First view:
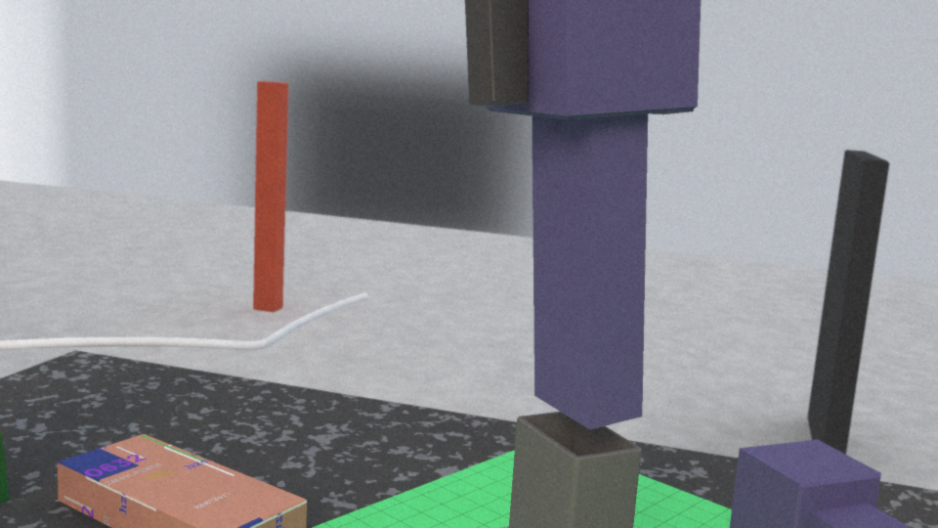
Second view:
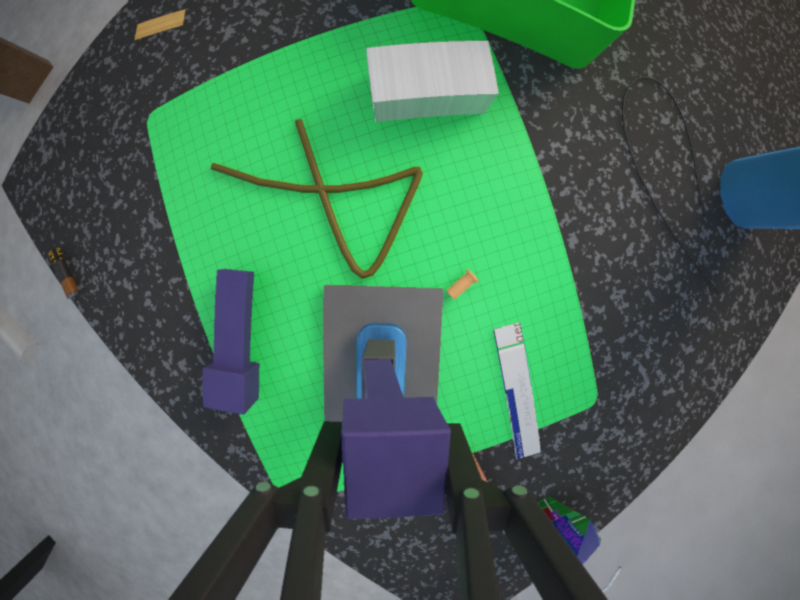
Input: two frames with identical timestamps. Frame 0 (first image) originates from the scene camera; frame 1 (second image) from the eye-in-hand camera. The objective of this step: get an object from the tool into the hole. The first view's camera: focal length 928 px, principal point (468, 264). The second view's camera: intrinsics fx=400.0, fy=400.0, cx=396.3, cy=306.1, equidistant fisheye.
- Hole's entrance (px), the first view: (577, 431)
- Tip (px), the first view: (586, 405)
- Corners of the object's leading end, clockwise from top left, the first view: (534, 395), (583, 384), (642, 416), (590, 429)
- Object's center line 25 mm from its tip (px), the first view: (587, 310)
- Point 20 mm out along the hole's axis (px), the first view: (584, 356)
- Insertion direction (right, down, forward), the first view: [-0.06, 0.98, 0.19]
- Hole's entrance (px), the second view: (378, 380)
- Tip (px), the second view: (377, 380)
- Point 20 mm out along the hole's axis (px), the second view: (376, 392)
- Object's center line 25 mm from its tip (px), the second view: (380, 395)
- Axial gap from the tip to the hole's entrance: 8.0 mm
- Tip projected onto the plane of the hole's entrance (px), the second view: (378, 376)
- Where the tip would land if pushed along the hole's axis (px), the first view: (584, 436)

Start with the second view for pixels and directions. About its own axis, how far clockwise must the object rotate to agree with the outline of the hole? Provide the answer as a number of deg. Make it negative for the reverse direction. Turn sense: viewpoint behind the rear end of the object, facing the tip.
1

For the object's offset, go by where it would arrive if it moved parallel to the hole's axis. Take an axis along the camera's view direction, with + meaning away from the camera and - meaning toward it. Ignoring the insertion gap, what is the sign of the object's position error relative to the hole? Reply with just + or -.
-

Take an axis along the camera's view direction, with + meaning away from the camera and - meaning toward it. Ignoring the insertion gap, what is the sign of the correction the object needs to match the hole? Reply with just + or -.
+

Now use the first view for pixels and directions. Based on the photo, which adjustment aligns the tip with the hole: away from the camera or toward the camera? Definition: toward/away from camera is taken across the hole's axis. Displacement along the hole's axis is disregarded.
Away

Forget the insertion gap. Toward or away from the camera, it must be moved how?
Away from the camera
